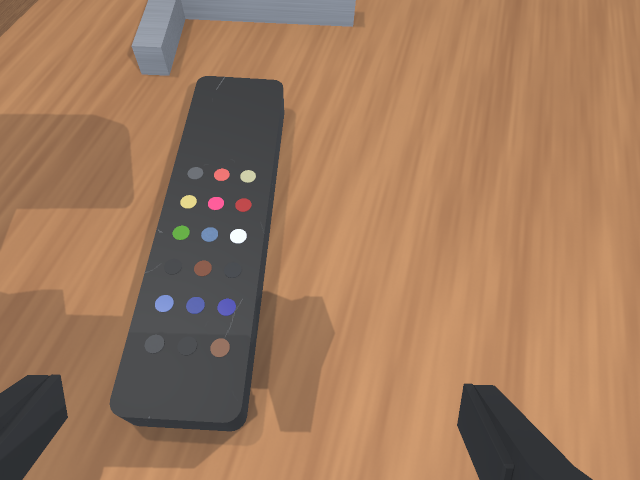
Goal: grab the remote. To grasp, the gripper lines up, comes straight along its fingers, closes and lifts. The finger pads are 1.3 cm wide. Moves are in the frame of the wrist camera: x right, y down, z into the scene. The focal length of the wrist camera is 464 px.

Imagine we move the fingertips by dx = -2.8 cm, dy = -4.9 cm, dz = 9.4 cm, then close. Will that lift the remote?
Yes.
